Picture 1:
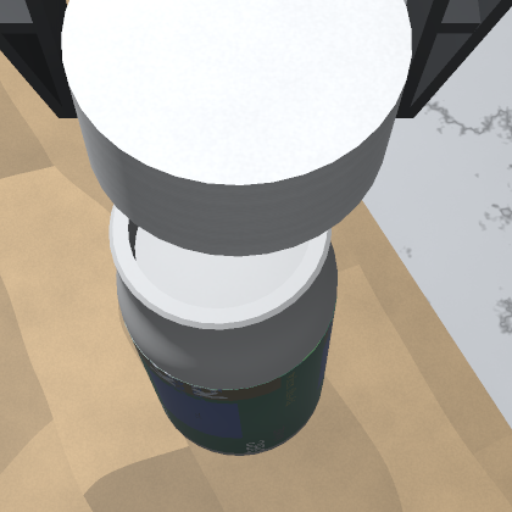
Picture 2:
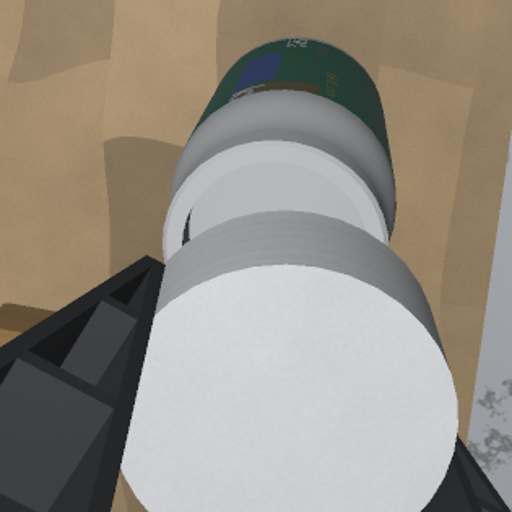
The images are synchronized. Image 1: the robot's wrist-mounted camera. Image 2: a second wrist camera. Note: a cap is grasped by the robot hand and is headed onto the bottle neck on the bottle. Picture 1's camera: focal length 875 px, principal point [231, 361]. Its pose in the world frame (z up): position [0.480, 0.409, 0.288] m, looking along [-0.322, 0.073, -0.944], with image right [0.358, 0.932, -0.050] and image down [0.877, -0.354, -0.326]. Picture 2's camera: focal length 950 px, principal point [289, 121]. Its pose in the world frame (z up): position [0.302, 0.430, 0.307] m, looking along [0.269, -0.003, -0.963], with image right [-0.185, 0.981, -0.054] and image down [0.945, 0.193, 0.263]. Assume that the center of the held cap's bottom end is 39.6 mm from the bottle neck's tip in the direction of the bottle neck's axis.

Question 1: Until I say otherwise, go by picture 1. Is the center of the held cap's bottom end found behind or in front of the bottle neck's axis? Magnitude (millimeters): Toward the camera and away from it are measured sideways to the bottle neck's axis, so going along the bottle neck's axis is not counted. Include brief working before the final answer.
Picture 1: leading end at [236, 121], bottle neck at [219, 223]
Picture 2: leading end at [285, 351], bottle neck at [274, 250]
Let g be the gap along the axis, d the offset away from picture 1's camera, and s the offset to the right in picture 1
s ≈ 5.5 mm
In picture 1 it looks 18.0 mm out along the axis: 0.47 g + 0.88 d - 0.03 s = 18.0
In picture 2 it looks 17.8 mm out along the axis: 0.4 g - 0.88 d + 0.27 s = 17.8
Solving: g = 39.6 mm, d = -0.5 mm
So: 0.5 mm in front
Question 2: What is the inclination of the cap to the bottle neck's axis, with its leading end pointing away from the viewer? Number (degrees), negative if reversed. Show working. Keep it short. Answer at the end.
If it were straight, the cap would be seen about 34° from end-on
It's seen about 36° from end-on
Its back end leans 36 - 34 = 2° away from the viewer, so its leading end points toward the viewer
So: -2
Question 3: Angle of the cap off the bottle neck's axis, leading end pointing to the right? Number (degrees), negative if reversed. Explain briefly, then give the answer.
Leading end at [236, 121]
20 mm back along its center line: [236, 47]
If it were straight, that would be at [230, 49]
The difference has a component of 6.4 px to the right
At about 6.14 px/mm, that's 6.4 / 6.14 = 1.0 mm
Its back end leans asin(1.0 / 20) = 3° that way, so its leading end points to the left
So: -3
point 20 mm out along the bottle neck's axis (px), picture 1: [213, 177]
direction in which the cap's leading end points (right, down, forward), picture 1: [0.00, 0.35, 0.94]
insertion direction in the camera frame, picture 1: [0.05, 0.33, 0.94]
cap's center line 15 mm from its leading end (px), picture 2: [284, 396]
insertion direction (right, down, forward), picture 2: [0.05, -0.26, 0.96]
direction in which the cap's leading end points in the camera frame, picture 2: [0.00, -0.27, 0.96]
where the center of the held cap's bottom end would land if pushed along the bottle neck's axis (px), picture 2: [295, 264]
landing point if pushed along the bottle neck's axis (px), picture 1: [243, 223]
